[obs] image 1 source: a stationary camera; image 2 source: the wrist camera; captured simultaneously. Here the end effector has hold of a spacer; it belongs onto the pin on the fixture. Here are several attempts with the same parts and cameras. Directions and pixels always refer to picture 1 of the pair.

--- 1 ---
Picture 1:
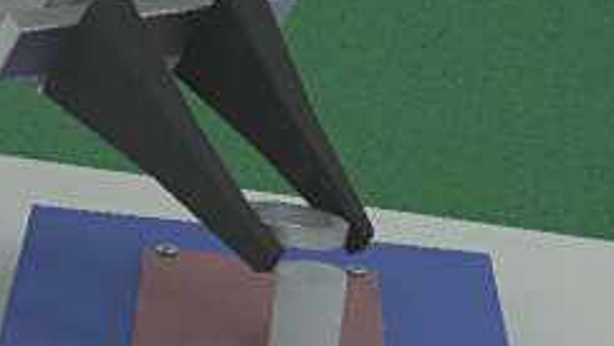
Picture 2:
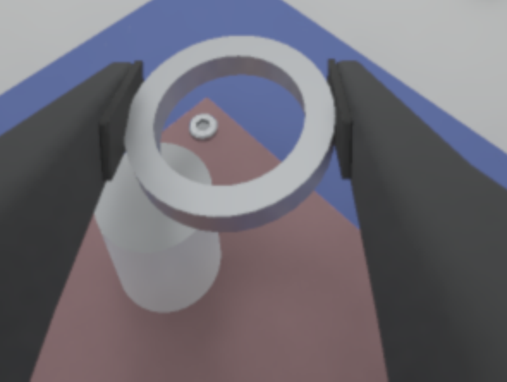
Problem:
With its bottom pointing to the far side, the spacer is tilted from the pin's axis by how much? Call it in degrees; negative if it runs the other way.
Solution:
-4
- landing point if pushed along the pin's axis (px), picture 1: (283, 282)
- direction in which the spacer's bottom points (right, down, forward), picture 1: [-0.16, 0.94, 0.30]
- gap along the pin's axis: 11.2 mm

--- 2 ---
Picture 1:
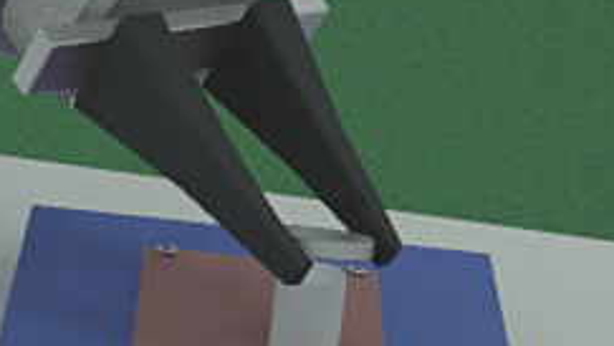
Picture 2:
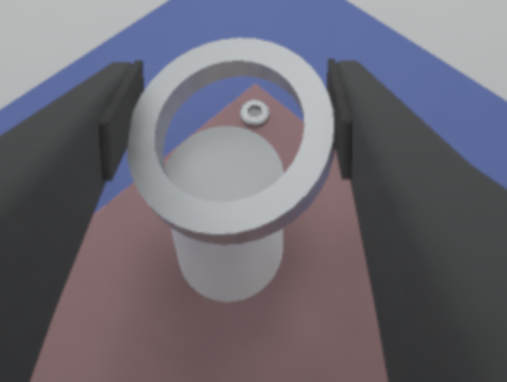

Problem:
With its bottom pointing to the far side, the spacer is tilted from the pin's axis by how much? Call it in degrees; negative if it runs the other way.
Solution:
-11
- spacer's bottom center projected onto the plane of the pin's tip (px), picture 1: (313, 275)
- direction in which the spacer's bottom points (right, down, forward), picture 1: [-0.11, 0.98, 0.18]
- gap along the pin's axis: 5.7 mm

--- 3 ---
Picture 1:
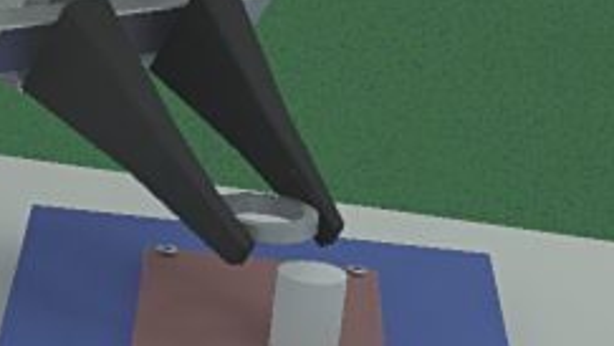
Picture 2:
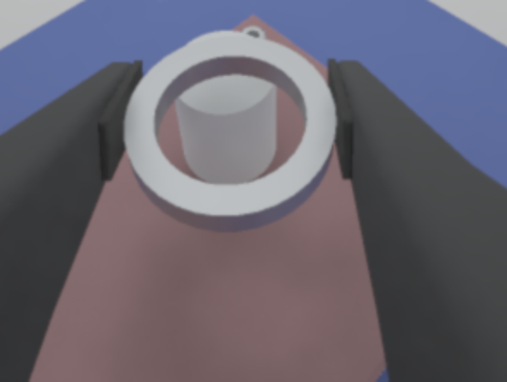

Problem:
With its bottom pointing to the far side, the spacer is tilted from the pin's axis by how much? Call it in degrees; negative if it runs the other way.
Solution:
0
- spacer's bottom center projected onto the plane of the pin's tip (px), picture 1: (258, 253)
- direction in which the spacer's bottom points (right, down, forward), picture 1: [-0.10, 0.93, 0.36]
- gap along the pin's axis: 6.4 mm

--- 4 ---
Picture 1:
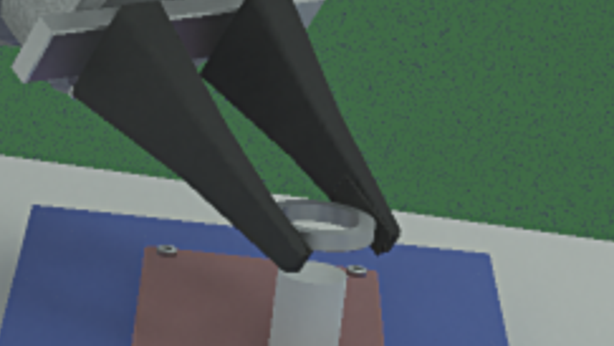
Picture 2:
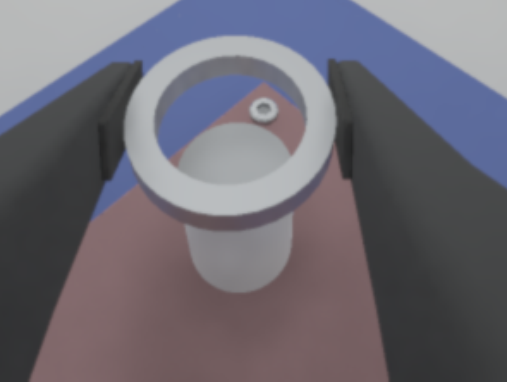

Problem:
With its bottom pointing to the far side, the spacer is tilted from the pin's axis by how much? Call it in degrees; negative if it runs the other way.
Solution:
0
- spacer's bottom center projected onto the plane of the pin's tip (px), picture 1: (312, 272)
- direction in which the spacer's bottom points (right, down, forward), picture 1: [-0.10, 0.93, 0.36]
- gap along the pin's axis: 9.0 mm
